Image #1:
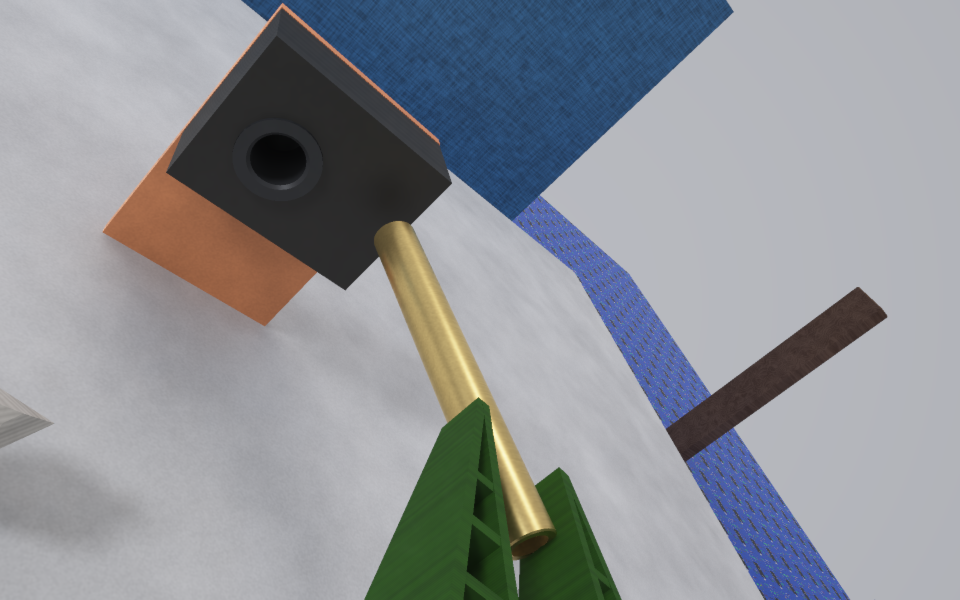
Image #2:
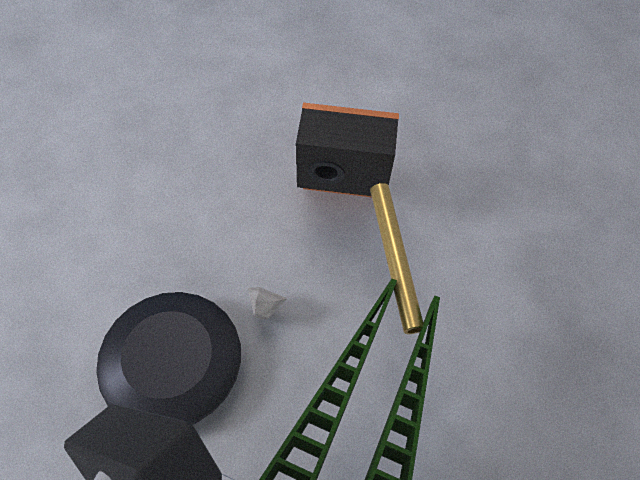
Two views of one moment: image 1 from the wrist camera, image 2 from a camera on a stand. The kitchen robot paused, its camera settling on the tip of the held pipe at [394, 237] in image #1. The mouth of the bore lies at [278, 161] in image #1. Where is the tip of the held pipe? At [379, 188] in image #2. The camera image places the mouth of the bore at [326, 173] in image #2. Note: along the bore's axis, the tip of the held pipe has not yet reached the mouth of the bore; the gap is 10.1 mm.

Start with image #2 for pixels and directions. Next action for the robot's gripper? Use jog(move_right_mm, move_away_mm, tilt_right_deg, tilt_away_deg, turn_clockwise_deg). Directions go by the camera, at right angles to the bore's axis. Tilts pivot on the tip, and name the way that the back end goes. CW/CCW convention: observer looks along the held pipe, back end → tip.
jog(-31.6, 6.1, -17, -1, 0)
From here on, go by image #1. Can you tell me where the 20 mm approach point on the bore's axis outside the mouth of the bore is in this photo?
[273, 199]
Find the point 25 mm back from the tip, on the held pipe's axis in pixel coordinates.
[425, 307]
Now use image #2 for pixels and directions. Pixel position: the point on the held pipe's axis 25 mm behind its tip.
[388, 226]
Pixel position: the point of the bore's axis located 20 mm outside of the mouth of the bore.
[322, 202]
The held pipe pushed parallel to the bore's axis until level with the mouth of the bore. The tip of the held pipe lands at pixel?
[381, 174]
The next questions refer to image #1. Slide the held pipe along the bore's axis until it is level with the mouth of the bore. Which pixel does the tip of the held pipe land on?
[391, 218]
